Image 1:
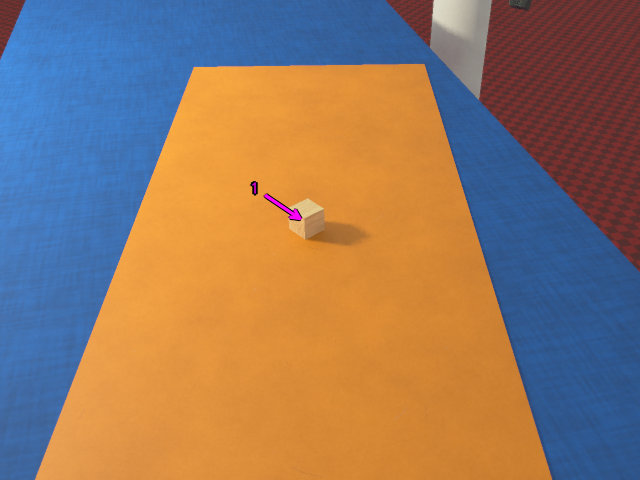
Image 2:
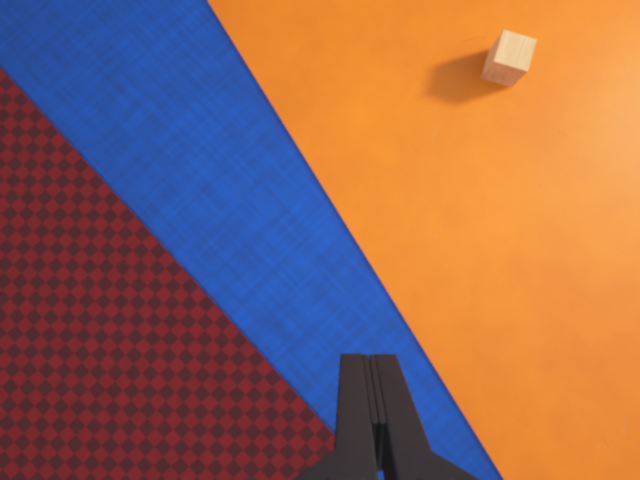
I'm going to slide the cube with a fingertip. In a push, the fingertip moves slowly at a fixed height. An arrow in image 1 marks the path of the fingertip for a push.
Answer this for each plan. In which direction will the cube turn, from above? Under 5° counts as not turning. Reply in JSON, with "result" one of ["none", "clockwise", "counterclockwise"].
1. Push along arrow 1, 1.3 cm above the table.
{"result": "counterclockwise"}
